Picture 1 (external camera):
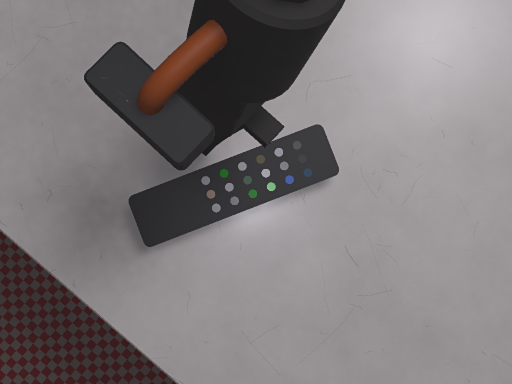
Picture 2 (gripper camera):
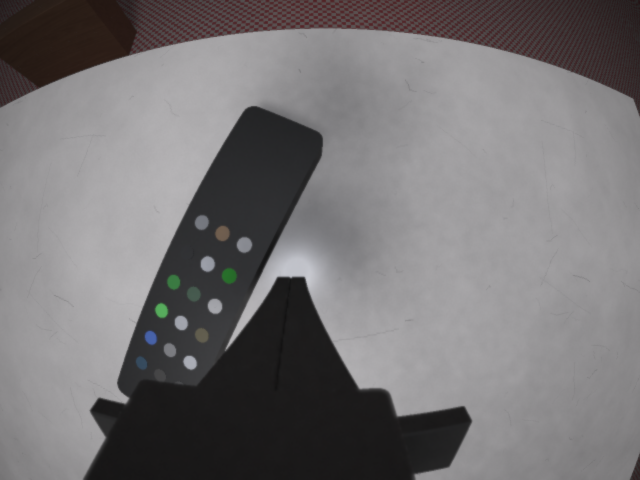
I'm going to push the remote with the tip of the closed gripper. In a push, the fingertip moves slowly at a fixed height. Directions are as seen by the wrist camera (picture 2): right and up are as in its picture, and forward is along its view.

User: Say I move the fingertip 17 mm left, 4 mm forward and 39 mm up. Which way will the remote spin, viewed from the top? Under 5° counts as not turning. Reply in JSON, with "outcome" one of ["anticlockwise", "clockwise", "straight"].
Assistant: {"outcome": "anticlockwise"}

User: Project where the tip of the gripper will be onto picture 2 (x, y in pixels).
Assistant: (258, 203)

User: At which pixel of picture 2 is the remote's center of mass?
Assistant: (210, 271)

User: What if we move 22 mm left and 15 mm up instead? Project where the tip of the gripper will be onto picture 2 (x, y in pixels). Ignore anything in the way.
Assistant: (246, 251)

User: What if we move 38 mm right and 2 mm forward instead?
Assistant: (368, 282)

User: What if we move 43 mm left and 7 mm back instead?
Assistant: (202, 283)

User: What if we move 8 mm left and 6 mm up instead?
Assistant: (274, 271)

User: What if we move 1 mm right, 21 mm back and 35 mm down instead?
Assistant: (291, 368)
